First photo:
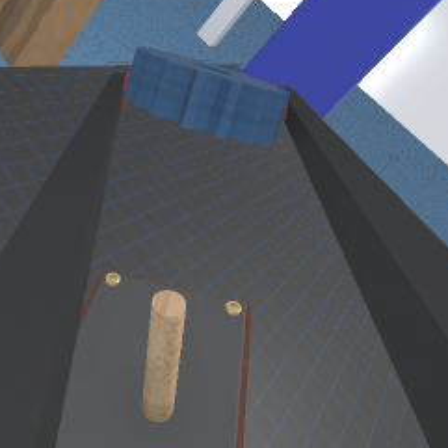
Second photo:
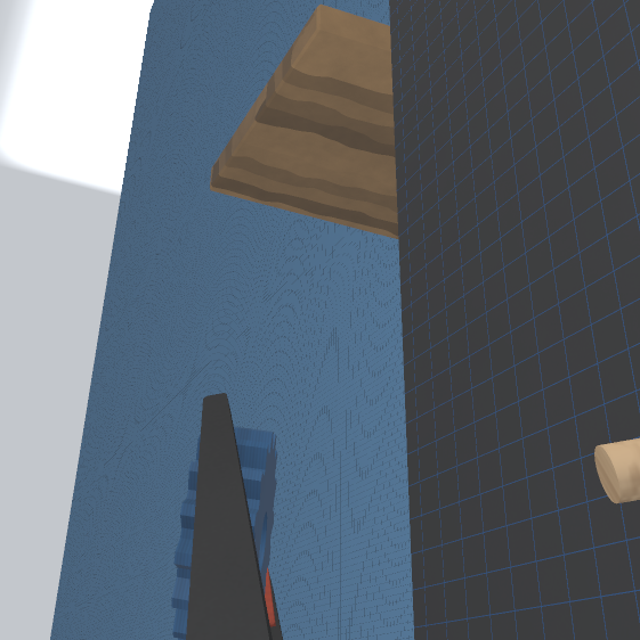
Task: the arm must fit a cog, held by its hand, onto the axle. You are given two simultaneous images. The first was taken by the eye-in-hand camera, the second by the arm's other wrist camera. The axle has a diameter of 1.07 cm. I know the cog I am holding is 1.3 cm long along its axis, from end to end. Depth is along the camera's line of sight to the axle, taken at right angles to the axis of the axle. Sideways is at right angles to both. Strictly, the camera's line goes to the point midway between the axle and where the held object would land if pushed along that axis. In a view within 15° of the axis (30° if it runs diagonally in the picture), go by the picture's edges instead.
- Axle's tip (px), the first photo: (168, 303)
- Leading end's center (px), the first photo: (197, 115)
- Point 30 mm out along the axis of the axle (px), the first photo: (177, 222)
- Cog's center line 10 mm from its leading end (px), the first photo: (208, 79)
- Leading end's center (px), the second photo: (263, 541)
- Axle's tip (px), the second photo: (607, 474)
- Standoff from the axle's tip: 66 mm
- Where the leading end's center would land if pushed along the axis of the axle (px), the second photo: (616, 480)
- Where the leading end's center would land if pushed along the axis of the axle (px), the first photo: (175, 313)

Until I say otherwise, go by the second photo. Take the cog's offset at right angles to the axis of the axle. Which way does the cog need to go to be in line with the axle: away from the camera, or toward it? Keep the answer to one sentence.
It needs to go away from the camera.

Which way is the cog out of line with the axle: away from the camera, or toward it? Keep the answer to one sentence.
It is out of line toward the camera.

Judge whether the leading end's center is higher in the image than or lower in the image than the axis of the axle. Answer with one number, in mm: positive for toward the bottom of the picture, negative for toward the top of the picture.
+1

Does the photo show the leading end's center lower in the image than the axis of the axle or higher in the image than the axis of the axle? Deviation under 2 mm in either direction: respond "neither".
neither

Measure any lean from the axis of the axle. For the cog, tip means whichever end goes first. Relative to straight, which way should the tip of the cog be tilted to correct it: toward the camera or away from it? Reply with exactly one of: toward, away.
away

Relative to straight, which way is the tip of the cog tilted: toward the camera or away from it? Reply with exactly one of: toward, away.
toward

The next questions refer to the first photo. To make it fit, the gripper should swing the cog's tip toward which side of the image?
Right

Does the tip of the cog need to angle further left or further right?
Further right
